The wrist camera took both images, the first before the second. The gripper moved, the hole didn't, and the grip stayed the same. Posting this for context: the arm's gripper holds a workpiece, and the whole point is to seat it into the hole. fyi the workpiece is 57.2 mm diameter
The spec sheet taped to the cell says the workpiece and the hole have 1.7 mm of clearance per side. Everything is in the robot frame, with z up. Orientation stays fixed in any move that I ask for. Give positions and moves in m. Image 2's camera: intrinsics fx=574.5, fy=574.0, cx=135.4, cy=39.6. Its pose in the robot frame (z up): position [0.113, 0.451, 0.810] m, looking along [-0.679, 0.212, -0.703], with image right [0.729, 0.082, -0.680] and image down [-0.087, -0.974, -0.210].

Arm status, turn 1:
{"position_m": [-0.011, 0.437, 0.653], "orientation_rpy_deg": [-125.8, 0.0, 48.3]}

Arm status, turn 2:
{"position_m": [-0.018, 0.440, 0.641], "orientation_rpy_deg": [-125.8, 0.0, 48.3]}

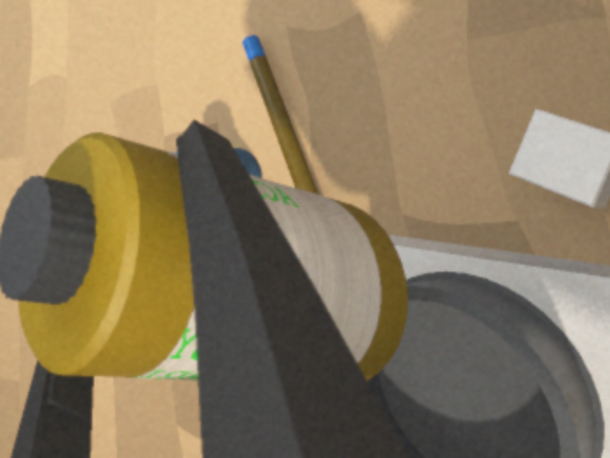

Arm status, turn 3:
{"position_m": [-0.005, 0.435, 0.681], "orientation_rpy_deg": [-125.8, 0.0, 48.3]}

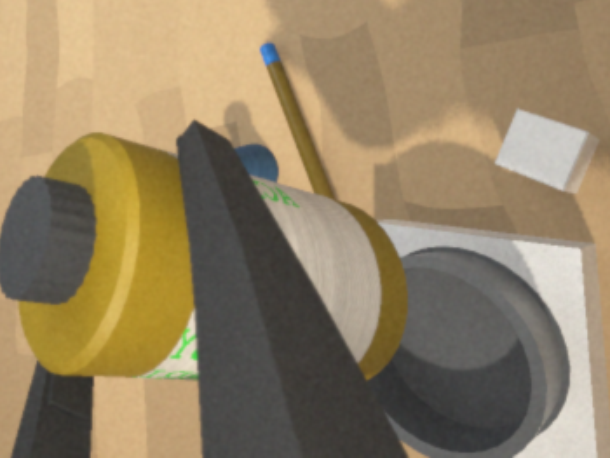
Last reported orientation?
[-125.8, 0.0, 48.3]
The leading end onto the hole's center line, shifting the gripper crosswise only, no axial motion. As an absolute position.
[0.012, 0.411, 0.681]
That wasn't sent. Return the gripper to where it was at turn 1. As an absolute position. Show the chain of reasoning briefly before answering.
Now at [-0.005, 0.435, 0.681]
Move by [-0.006, 0.002, -0.028]
x: -0.005 - 0.006 = -0.011
y: 0.435 + 0.002 = 0.437
z: 0.681 - 0.028 = 0.653
So: [-0.011, 0.437, 0.653]
